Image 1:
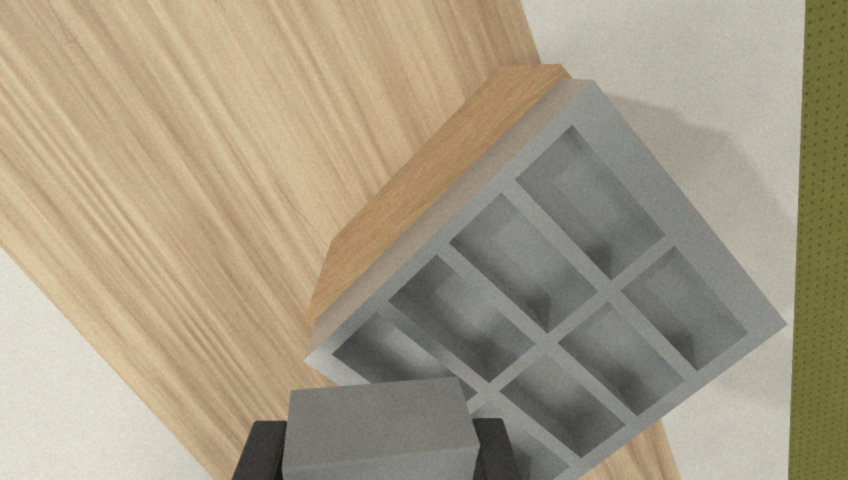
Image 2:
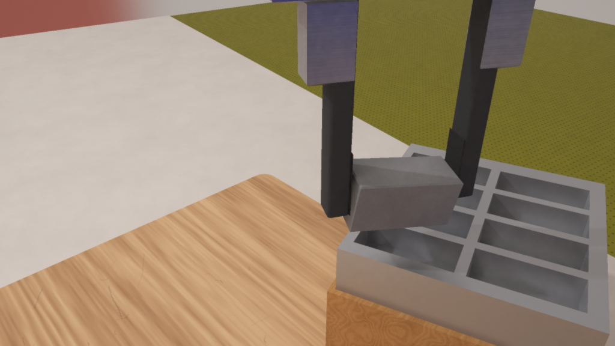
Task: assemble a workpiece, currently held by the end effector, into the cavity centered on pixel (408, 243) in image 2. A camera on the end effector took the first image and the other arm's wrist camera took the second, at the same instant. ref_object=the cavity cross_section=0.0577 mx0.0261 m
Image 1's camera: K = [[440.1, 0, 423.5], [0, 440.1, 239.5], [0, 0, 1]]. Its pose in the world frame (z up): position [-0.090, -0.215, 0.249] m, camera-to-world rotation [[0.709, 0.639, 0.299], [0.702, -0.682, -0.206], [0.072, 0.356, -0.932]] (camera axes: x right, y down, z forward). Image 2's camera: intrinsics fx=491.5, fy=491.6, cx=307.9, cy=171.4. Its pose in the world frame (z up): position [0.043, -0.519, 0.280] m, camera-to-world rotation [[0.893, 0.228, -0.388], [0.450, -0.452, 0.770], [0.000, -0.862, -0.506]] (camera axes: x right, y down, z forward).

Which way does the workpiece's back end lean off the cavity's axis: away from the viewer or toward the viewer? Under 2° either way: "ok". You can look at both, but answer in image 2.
Toward
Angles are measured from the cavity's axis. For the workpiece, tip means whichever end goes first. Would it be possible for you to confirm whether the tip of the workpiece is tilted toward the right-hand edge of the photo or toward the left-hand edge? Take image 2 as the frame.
It is tilted toward the left-hand edge.
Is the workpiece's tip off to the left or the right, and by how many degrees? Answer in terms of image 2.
The left, 9°
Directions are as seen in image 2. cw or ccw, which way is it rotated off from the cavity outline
ccw
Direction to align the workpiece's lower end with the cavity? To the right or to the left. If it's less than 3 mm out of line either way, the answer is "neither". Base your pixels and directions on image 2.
Right
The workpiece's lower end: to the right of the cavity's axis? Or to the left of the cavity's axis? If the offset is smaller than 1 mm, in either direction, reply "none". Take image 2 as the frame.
Left
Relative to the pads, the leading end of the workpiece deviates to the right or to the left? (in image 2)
Left
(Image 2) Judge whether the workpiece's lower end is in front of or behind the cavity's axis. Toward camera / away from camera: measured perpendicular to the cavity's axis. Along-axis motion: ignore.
In front
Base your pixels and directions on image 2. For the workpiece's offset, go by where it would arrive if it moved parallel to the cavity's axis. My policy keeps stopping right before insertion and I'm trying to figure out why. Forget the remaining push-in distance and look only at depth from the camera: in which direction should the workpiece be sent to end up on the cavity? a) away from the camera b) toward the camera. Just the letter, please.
a
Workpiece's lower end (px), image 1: (376, 407)
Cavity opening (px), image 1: (407, 374)
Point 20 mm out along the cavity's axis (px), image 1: (409, 409)
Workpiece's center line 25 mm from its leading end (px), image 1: (382, 472)
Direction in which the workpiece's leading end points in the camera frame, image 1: [-0.18, -0.47, 0.87]
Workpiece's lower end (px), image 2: (390, 213)
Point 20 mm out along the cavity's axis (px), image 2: (412, 215)
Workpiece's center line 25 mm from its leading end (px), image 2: (402, 177)
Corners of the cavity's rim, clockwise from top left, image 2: (369, 218), (464, 244), (453, 272), (353, 242)
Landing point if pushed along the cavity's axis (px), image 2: (387, 244)
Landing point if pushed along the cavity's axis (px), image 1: (377, 369)
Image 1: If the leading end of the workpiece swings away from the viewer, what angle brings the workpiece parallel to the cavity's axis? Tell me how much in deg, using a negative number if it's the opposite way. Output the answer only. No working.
7
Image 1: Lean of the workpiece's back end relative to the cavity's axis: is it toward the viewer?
No
